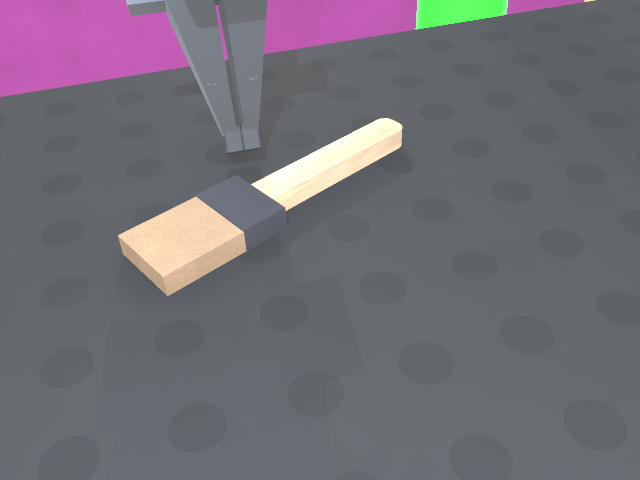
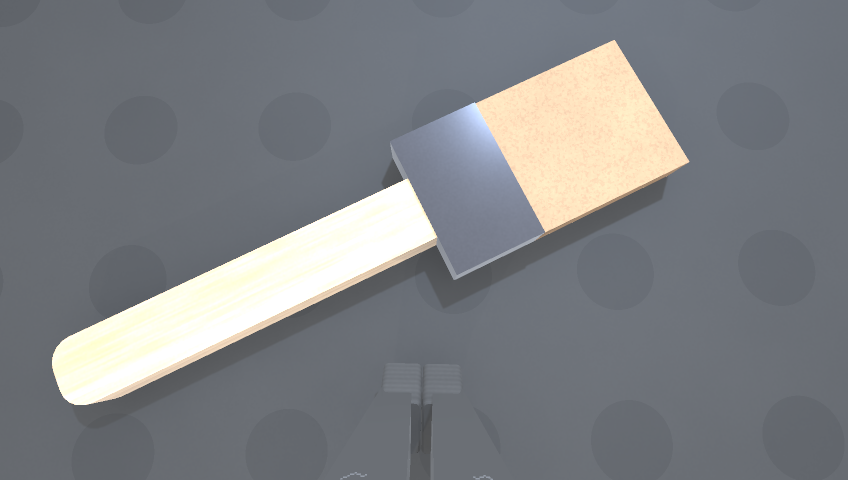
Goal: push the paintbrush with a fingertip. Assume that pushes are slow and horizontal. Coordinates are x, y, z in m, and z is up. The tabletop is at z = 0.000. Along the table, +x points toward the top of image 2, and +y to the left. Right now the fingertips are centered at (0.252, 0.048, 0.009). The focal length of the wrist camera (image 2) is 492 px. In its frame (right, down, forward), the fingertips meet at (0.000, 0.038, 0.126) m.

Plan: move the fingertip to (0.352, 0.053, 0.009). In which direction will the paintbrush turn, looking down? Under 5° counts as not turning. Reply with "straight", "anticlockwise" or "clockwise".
clockwise
